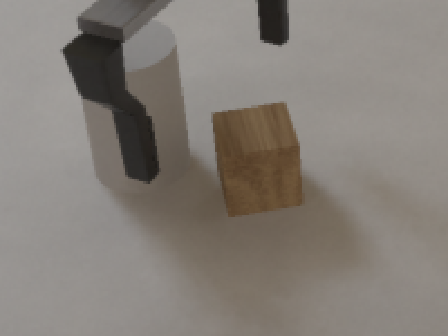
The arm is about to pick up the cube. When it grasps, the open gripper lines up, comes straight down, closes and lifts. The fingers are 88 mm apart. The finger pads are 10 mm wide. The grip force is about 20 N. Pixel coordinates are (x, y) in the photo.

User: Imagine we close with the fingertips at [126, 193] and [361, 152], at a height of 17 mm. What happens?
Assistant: It's held firmly, and lifts cleanly.
